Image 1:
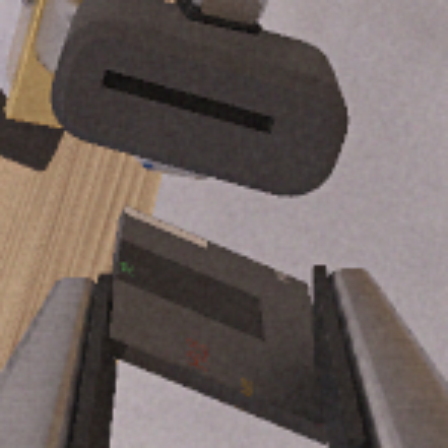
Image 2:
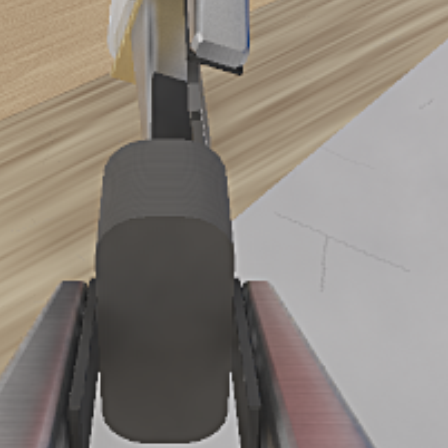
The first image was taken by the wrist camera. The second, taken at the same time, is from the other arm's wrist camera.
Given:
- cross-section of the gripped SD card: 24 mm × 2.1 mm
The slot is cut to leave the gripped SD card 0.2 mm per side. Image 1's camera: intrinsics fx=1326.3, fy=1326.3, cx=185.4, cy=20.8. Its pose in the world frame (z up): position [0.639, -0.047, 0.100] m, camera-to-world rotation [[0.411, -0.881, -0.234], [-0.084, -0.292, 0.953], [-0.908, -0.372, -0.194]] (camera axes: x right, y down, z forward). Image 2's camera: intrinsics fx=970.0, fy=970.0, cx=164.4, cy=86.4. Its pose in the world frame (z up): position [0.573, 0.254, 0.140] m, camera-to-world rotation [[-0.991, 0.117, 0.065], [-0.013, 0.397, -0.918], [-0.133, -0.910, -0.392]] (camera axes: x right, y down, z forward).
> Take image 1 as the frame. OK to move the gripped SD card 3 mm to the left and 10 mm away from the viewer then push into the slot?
No. That move goes the wrong way. Roll the gripped SD card 8° anticlockwise, as seen from its back end. Shift the gripped SD card 3 mm to the left and 10 mm toward the viewer. Then slide it straight in.
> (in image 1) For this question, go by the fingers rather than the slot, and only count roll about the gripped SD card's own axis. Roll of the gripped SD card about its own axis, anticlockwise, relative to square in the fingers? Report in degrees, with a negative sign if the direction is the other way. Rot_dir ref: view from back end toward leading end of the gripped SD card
-27
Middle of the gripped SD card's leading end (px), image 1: (213, 251)
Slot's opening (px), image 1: (188, 101)
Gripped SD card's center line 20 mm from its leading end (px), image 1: (216, 331)
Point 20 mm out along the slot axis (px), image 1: (188, 152)
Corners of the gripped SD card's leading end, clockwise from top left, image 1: (125, 204), (307, 282), (300, 297), (118, 219)
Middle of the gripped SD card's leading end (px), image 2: (203, 166)
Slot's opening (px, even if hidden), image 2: (156, 235)
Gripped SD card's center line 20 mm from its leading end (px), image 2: (199, 111)
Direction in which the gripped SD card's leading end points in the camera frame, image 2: [0.00, 0.48, -0.88]
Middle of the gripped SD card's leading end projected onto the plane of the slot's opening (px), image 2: (209, 263)
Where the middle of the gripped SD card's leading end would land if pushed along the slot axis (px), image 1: (210, 167)
